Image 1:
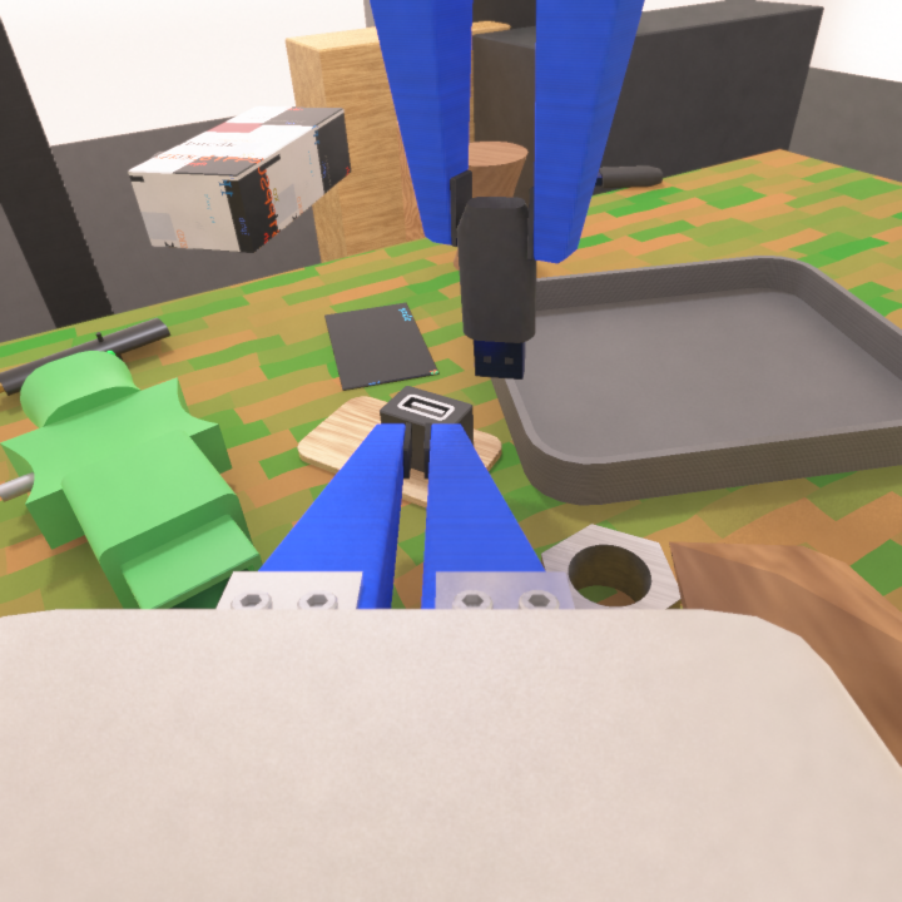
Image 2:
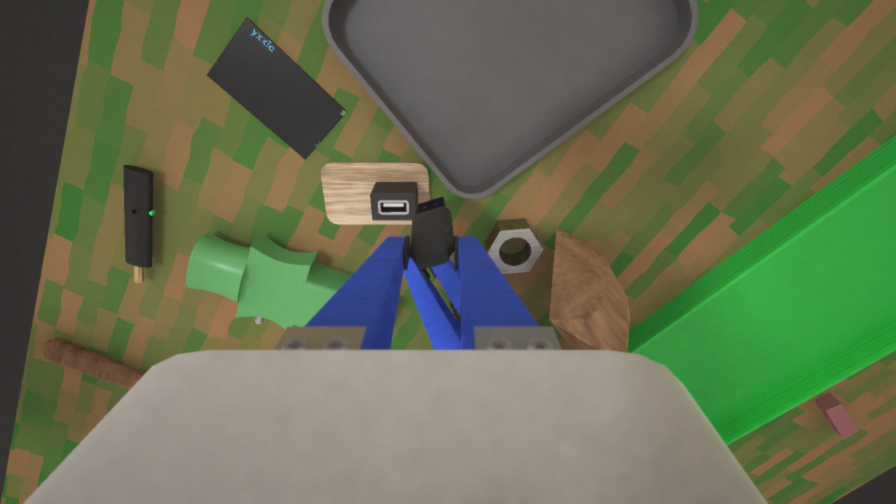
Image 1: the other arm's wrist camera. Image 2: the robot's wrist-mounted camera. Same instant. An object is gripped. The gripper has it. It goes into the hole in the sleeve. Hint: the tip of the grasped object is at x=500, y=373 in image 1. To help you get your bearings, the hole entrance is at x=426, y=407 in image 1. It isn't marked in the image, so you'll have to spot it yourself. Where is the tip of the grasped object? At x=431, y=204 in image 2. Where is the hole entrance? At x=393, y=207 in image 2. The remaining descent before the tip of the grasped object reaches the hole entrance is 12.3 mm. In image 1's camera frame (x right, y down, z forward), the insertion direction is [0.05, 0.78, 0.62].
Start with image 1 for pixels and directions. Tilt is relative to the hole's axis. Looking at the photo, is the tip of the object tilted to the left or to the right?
To the right.
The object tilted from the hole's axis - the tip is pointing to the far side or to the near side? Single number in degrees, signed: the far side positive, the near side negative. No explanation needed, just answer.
+5.5
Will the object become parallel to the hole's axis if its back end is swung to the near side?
No
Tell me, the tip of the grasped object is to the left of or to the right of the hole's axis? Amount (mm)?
Right, 19.3 mm
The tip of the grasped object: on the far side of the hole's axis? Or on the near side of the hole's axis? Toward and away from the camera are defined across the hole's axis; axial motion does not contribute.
Near side
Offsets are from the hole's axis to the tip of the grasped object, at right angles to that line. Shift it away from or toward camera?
Away
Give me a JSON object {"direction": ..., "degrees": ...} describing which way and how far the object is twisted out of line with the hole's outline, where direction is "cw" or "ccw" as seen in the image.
{"direction": "ccw", "degrees": 17.9}
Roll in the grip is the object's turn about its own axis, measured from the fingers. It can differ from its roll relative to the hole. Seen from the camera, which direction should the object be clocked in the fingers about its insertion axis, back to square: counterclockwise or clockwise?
clockwise
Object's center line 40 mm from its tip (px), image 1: x=496, y=220
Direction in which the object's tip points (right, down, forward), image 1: [0.07, 0.72, 0.69]
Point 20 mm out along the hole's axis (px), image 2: x=388, y=224
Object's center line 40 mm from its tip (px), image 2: x=432, y=254
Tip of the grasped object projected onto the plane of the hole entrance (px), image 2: x=432, y=194
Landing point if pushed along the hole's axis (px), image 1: x=499, y=413
